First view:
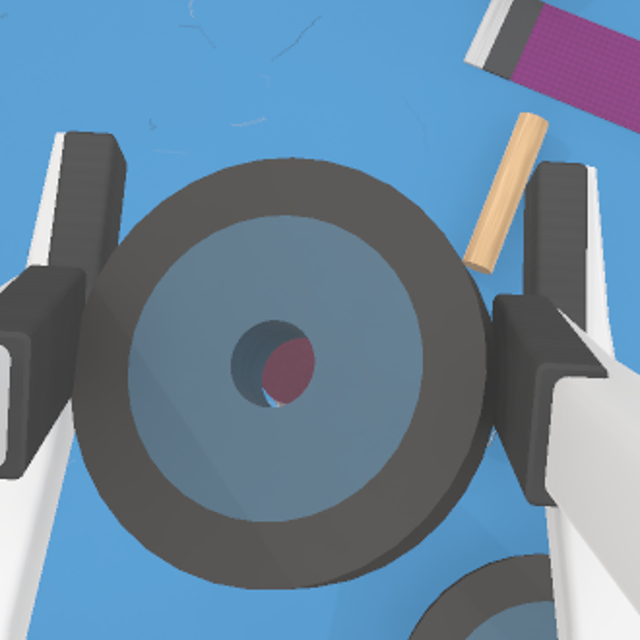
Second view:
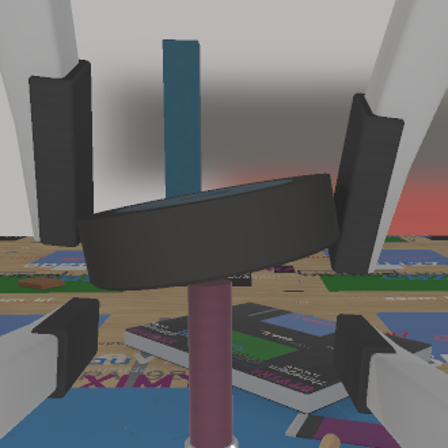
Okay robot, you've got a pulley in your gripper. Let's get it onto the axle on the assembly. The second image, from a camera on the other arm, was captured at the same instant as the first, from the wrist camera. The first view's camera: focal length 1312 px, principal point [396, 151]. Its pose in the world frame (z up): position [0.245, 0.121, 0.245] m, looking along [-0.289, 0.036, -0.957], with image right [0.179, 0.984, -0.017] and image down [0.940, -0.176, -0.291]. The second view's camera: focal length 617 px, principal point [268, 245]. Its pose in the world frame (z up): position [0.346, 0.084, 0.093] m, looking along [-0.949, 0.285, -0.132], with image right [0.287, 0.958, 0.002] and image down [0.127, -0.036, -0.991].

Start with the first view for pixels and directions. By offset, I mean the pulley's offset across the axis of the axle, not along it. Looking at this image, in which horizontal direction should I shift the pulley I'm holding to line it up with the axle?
To the left.
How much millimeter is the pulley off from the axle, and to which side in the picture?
2 mm to the right
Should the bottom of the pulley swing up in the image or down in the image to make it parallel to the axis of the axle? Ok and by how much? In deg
up, 1°
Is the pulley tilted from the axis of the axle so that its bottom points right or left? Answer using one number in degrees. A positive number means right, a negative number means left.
+10
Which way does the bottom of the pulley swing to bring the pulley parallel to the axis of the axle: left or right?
left
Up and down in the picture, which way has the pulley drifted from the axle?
Down
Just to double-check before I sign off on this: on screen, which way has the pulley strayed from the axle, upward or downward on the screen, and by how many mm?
Downward, 2 mm
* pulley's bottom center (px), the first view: [300, 378]
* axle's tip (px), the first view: [293, 369]
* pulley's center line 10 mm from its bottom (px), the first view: [280, 367]
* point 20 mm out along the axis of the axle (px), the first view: [277, 347]
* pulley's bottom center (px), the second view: [216, 258]
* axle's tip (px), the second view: [209, 281]
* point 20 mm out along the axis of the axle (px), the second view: [208, 187]
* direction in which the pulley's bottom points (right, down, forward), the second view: [0.17, 0.98, 0.14]
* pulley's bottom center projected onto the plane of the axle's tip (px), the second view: [217, 283]
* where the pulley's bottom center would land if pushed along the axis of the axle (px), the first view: [304, 383]
